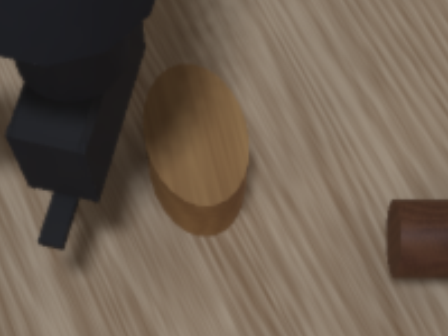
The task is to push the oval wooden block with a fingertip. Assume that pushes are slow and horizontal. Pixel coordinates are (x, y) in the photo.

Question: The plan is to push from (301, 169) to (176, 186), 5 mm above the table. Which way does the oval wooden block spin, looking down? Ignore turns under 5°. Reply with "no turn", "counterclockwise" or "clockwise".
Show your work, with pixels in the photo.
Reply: In the photo, it goes mostly left.
The center of mass is at (196, 151). Projected to the push's height, it's at (196, 164).
The push's line passes below the center of mass.
Pushing left, below the center of mass, turns it clockwise.
Answer: clockwise
